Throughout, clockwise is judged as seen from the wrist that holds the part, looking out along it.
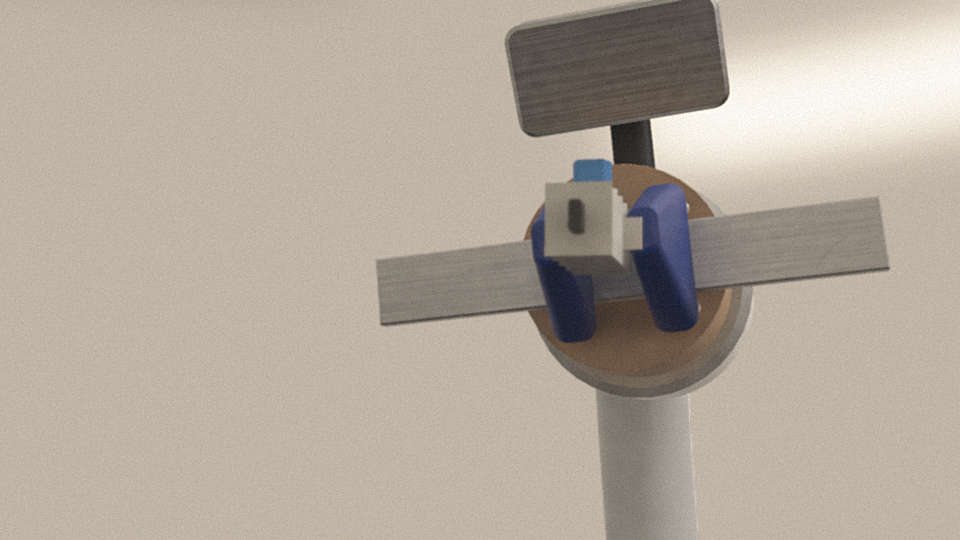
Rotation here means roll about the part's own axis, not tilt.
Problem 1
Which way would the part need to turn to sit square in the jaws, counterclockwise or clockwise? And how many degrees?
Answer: 6° clockwise
